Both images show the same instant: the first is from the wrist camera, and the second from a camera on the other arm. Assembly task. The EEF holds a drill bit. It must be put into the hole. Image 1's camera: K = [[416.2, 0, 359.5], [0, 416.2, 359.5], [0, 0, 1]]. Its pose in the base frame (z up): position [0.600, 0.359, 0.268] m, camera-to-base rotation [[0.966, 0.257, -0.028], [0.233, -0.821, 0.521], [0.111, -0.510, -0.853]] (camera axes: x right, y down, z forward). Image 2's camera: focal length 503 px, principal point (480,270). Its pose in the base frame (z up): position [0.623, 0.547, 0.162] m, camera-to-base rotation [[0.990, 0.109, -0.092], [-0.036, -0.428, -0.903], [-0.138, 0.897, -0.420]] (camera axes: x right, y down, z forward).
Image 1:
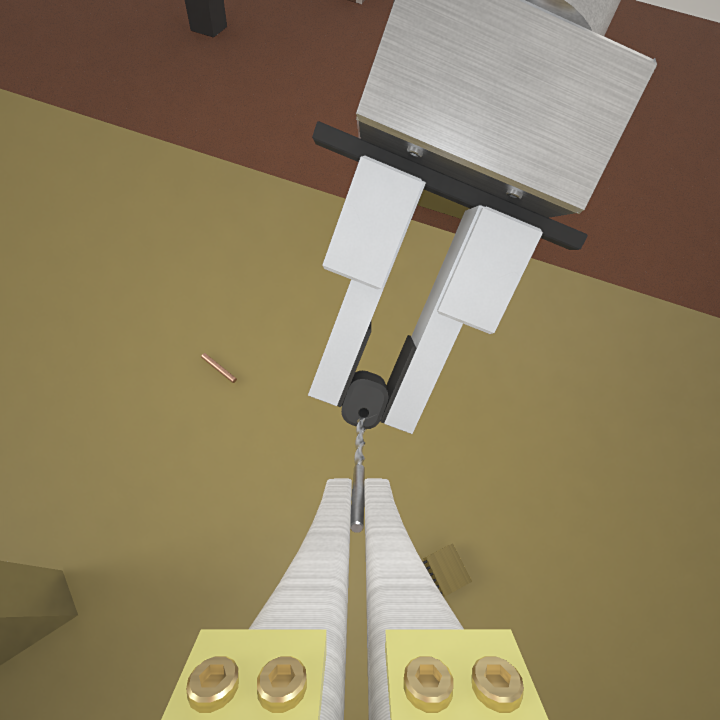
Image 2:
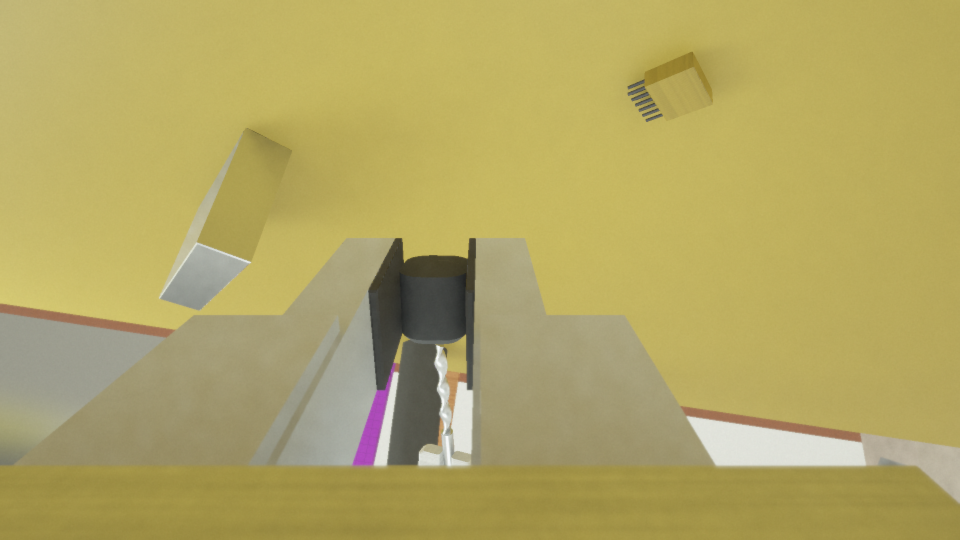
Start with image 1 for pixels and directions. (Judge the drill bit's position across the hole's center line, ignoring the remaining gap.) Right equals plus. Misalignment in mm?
-1 mm
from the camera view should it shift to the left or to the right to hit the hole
to the right
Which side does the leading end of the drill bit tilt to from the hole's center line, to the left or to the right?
Right
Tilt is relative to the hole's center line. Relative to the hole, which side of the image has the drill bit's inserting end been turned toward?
Right
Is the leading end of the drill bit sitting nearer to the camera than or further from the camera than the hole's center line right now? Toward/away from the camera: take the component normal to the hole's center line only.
Further
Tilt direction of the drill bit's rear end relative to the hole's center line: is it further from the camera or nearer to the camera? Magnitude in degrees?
Further, 10°
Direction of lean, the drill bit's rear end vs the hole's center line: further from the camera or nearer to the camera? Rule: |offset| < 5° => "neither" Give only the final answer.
Further
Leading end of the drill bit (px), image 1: (361,419)
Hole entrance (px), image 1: (363,413)
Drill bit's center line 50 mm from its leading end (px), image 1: (357,515)
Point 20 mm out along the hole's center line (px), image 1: (364,432)
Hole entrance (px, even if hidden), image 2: (441,326)
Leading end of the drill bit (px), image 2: (439,344)
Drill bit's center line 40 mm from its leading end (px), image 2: (449,455)
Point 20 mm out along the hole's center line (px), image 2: (442,395)
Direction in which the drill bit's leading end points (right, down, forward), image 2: [-0.04, -0.89, -0.45]
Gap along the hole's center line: 5 mm
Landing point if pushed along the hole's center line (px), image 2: (438,324)
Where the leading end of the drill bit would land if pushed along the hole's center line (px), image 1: (361,414)
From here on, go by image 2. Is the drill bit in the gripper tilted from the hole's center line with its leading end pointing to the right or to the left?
Left
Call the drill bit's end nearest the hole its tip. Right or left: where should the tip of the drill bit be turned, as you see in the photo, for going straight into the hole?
right
